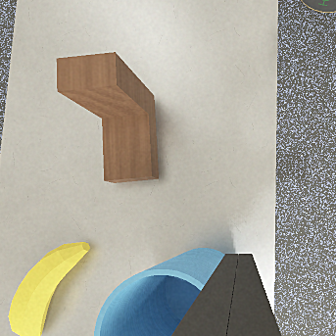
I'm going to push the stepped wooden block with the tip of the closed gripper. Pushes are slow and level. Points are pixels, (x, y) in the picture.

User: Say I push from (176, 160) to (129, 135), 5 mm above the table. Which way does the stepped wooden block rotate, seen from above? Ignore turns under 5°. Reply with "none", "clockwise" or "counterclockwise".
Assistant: clockwise
